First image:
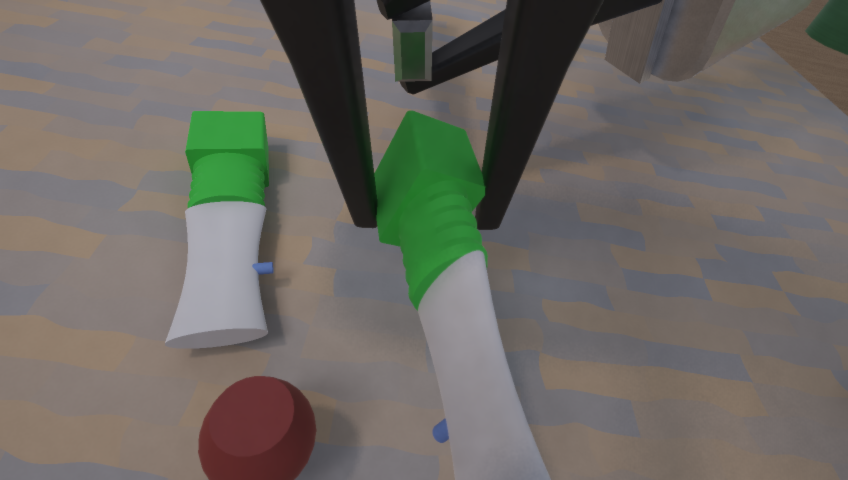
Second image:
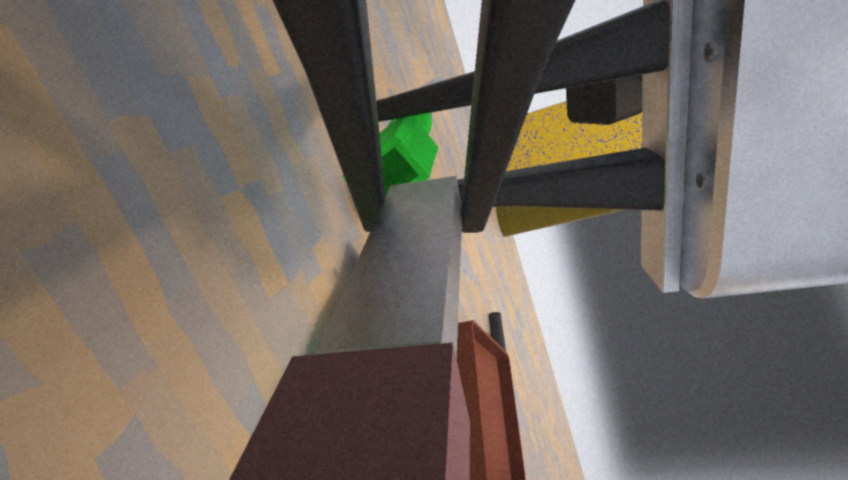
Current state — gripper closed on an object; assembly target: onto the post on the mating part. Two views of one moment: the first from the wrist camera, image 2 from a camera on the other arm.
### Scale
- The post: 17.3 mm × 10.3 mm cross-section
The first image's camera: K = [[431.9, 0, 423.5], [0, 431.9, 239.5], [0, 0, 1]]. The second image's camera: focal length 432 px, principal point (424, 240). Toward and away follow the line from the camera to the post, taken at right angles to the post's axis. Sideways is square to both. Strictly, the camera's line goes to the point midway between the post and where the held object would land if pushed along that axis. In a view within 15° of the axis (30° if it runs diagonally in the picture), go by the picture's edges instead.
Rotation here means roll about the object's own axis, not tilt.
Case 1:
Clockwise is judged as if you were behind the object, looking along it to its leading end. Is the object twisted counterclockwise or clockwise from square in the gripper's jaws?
Clockwise
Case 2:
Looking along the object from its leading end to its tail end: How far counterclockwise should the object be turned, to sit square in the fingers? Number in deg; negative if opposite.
-27
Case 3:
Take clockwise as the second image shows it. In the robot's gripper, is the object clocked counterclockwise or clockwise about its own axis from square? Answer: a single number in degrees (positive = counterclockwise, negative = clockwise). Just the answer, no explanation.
27
